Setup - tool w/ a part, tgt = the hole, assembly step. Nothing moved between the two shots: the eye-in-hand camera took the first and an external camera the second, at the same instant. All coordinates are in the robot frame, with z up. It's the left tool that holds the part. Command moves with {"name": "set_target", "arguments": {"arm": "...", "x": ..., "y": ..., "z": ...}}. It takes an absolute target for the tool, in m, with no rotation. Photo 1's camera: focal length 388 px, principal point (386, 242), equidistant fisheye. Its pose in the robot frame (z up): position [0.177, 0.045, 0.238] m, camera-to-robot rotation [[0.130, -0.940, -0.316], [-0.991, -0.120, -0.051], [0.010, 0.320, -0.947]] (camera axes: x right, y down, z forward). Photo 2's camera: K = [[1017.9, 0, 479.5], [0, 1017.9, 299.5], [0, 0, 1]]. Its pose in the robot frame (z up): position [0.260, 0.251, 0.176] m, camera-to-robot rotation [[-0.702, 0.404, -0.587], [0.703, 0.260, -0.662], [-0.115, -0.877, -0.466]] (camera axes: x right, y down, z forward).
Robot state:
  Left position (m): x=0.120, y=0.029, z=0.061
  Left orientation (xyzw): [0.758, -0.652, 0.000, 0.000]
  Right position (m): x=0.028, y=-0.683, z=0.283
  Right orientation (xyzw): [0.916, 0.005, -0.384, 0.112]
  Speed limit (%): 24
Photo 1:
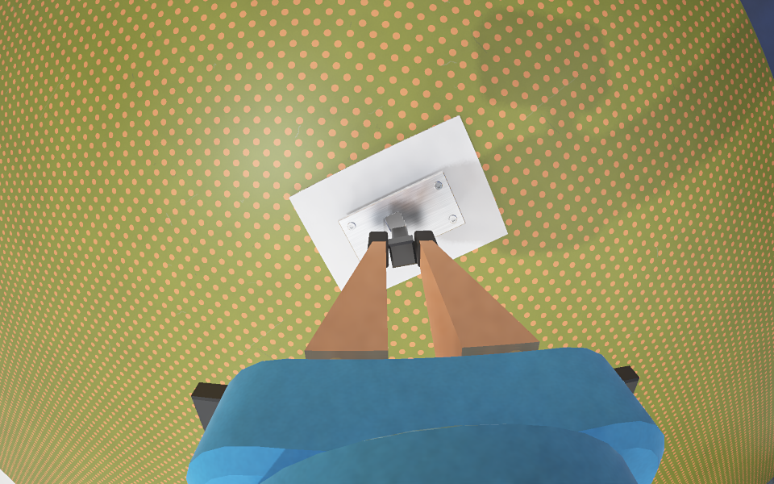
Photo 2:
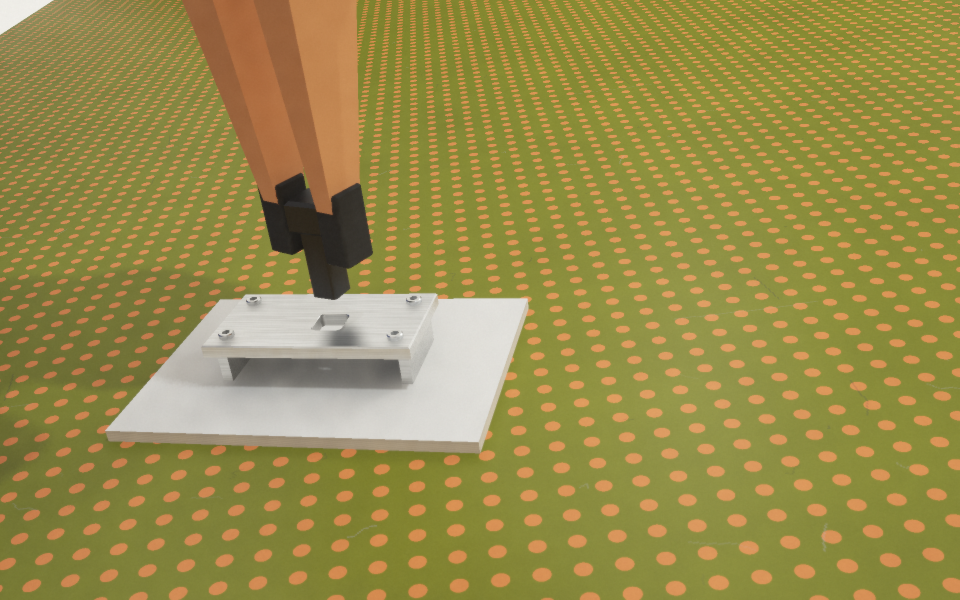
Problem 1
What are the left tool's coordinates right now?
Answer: x=0.120, y=0.029, z=0.061

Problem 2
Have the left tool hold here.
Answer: {"name": "set_target", "arguments": {"arm": "left", "x": 0.120, "y": 0.029, "z": 0.061}}

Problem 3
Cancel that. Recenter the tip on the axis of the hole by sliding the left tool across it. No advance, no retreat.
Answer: {"name": "set_target", "arguments": {"arm": "left", "x": 0.125, "y": 0.032, "z": 0.061}}

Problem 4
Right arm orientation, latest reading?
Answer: [0.916, 0.005, -0.384, 0.112]
